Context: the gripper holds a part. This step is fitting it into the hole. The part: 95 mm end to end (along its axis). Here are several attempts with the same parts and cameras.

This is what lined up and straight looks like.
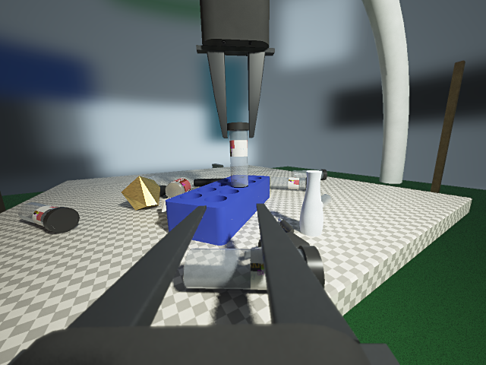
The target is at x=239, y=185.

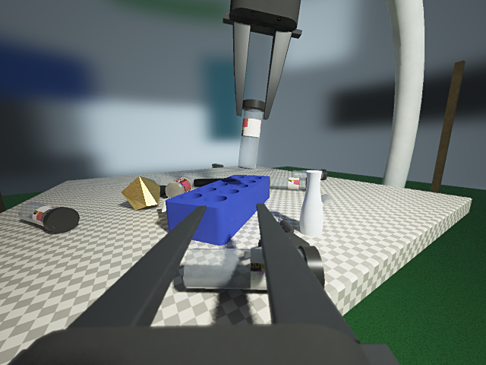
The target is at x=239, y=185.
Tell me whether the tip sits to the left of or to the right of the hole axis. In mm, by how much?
11.4 mm right
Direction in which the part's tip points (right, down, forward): [-0.11, 0.98, 0.18]

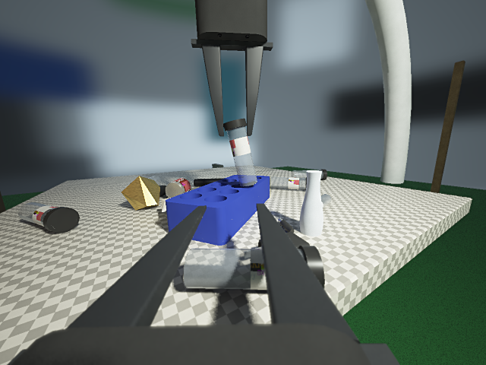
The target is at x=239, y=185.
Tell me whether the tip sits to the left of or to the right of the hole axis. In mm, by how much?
14.6 mm right
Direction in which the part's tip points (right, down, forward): [0.23, 0.95, 0.22]

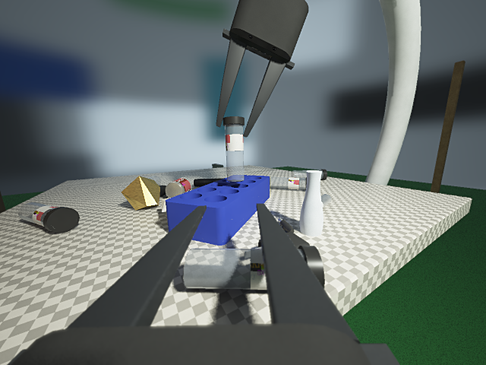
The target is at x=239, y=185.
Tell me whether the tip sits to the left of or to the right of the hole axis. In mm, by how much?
6.0 mm left
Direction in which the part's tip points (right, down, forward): [0.03, 0.99, 0.16]

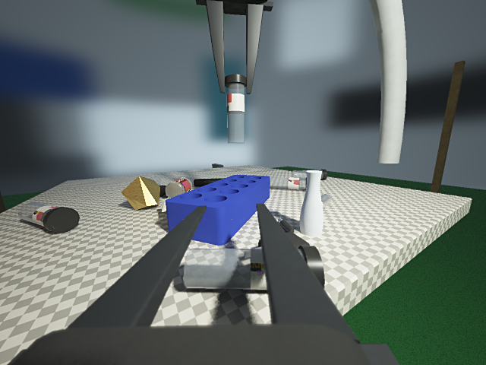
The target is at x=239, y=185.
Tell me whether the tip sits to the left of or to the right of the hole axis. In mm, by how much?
3.8 mm left
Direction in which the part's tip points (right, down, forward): [0.00, 0.98, 0.19]

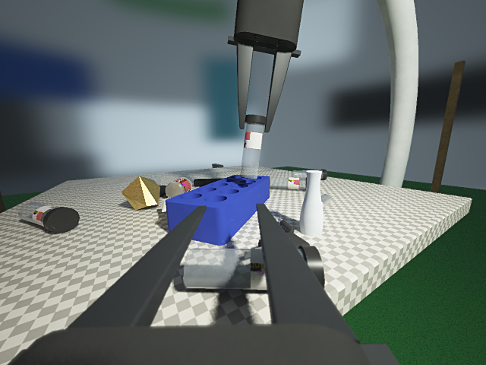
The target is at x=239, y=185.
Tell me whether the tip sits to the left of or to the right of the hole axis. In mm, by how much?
14.3 mm right
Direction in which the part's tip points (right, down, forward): [-0.12, 0.98, 0.18]

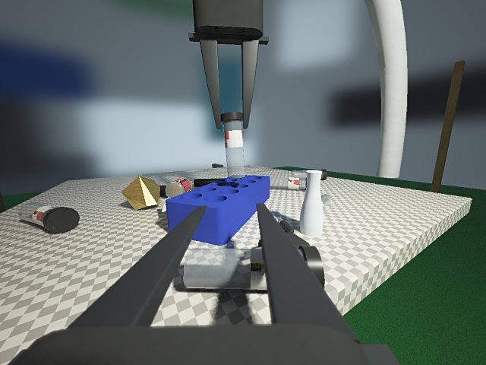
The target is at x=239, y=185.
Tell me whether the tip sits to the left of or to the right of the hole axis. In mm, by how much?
4.2 mm left
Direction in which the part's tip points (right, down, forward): [0.07, 0.98, 0.19]

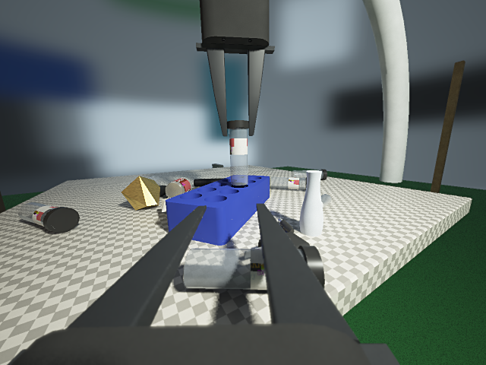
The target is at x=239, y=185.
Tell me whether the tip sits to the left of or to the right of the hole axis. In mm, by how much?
0.1 mm left
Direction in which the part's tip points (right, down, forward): [0.02, 0.98, 0.20]
